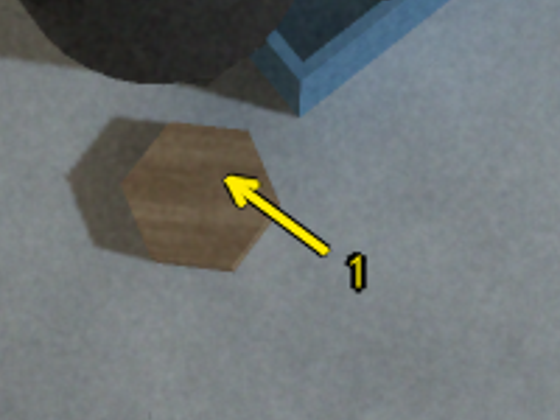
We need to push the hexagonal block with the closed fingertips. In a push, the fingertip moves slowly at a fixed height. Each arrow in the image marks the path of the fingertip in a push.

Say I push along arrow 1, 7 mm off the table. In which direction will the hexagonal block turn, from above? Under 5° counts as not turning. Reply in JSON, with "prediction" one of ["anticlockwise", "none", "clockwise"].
{"prediction": "anticlockwise"}
